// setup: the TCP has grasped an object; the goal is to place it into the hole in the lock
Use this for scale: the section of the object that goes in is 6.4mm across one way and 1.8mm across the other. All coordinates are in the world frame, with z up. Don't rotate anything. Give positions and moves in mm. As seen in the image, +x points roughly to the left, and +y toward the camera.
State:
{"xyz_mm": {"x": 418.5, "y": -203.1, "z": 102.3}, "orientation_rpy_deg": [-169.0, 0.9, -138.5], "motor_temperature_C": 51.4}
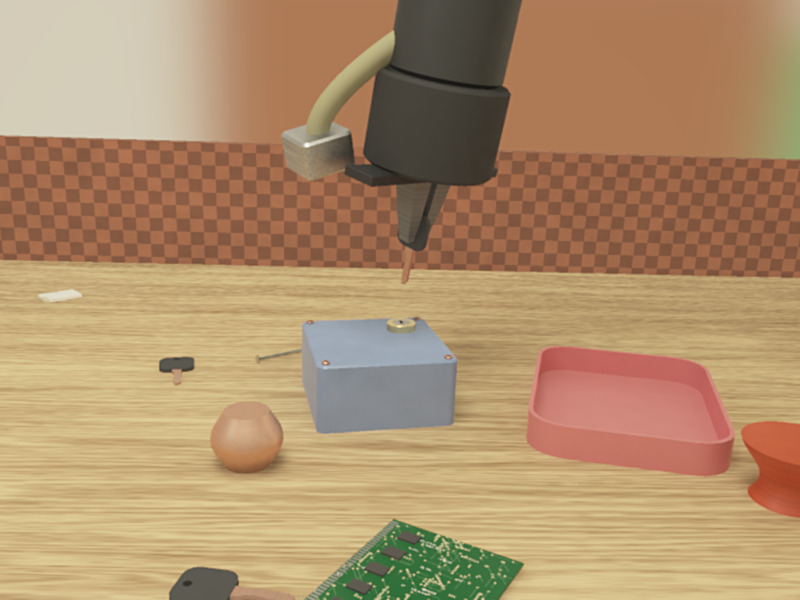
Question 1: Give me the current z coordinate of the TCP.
102.3

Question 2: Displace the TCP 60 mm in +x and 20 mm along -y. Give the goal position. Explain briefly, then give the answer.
Now at {"x": 418.5, "y": -203.1, "z": 102.3}
Move by {"x": 60.0, "y": -20.0, "z": 0.0}
x: 418.5 + 60.0 = 478.5
y: -203.1 - 20.0 = -223.1
z: 102.3 + 0.0 = 102.3
=> {"x": 478.5, "y": -223.1, "z": 102.3}
